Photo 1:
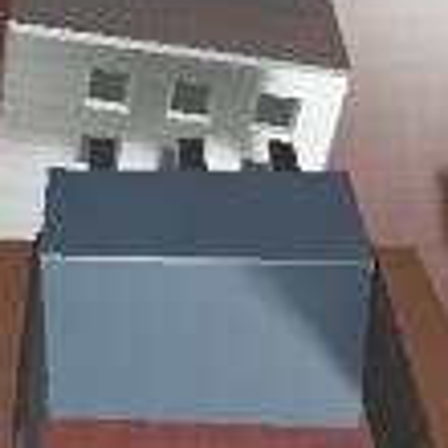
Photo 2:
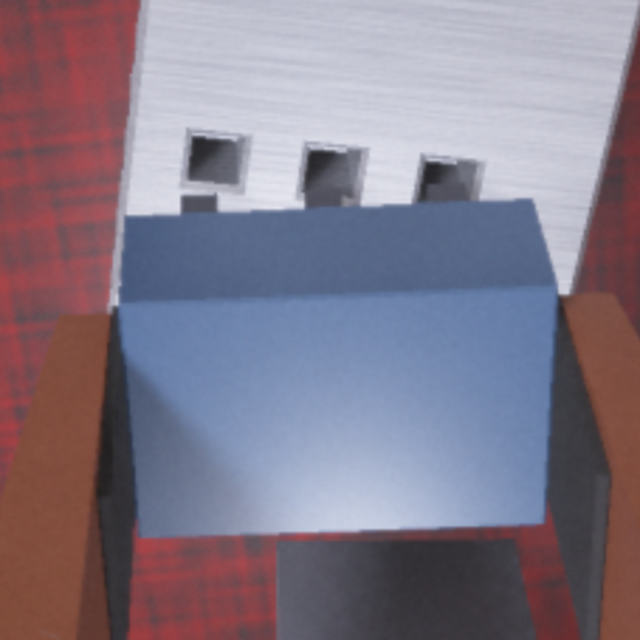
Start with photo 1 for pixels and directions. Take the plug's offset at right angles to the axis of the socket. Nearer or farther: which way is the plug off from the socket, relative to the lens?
Farther
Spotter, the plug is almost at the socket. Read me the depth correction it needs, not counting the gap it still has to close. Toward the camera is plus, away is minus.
+1 mm
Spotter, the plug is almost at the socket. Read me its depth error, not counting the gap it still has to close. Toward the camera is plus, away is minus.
-1 mm
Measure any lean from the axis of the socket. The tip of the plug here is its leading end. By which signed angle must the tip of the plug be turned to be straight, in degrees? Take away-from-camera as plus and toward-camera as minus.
-2°
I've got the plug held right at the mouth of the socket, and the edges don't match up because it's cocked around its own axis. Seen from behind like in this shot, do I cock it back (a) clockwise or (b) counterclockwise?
a
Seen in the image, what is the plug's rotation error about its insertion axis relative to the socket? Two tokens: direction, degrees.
anticlockwise 10
